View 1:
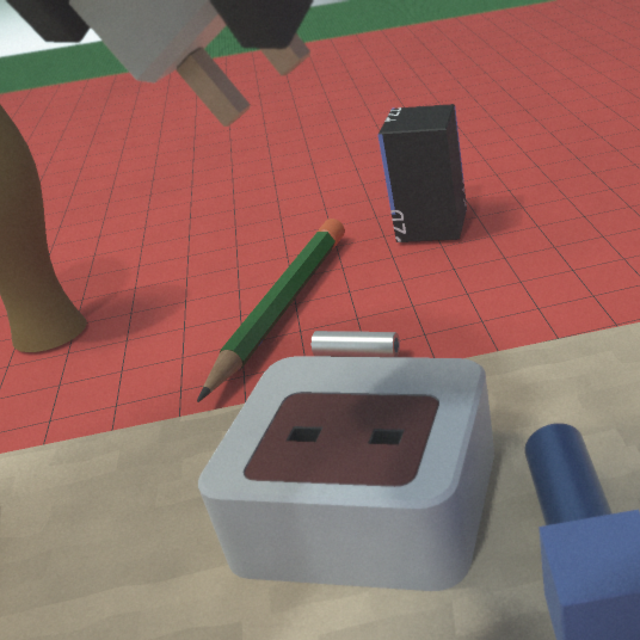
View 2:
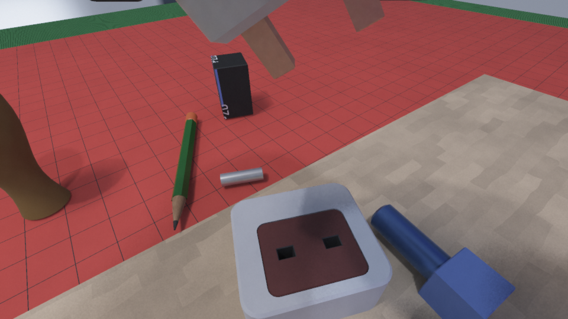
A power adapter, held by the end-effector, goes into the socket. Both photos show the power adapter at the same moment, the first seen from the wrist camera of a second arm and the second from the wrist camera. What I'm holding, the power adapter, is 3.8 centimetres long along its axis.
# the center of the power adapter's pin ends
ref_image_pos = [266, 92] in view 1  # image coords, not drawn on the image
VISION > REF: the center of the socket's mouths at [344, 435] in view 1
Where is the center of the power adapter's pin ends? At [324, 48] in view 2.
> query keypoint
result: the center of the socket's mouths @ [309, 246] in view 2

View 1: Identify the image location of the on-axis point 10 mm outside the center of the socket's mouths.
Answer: [337, 404]
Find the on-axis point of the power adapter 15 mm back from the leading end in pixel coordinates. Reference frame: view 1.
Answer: [214, 28]
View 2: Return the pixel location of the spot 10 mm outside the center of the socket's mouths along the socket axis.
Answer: [310, 234]
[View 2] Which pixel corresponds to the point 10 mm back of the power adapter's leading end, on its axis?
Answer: [303, 9]
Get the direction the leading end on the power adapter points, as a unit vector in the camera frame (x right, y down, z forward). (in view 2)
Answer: [0.54, 0.57, 0.62]
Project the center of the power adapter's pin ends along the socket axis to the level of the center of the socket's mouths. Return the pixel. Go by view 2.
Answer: [307, 242]
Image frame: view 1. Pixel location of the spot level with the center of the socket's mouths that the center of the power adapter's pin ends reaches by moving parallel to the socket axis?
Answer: [347, 428]
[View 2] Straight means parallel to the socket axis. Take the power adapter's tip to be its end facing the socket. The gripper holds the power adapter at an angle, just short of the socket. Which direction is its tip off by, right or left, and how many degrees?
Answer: Right, 30 degrees
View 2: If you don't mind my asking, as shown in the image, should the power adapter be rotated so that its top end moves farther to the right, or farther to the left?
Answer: Its top end should move 30° farther to the right.
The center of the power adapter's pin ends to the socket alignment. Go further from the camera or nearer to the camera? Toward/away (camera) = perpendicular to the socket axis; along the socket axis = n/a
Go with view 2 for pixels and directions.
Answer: Nearer
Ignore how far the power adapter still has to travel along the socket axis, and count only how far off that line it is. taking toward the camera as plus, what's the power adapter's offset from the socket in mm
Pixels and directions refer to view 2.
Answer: -2.3 mm
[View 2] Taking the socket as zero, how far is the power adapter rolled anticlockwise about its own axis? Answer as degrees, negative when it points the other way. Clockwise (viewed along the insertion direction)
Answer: -16
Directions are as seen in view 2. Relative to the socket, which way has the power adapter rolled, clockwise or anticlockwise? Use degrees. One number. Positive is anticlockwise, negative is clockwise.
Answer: -16
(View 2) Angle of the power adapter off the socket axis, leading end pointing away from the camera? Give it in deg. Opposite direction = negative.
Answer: 11
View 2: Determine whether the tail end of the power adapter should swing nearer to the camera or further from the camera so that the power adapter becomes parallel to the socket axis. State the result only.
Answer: Further
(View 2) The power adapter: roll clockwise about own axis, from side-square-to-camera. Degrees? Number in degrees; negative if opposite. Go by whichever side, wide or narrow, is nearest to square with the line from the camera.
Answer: 7
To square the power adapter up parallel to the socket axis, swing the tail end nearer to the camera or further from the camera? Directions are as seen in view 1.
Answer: Nearer
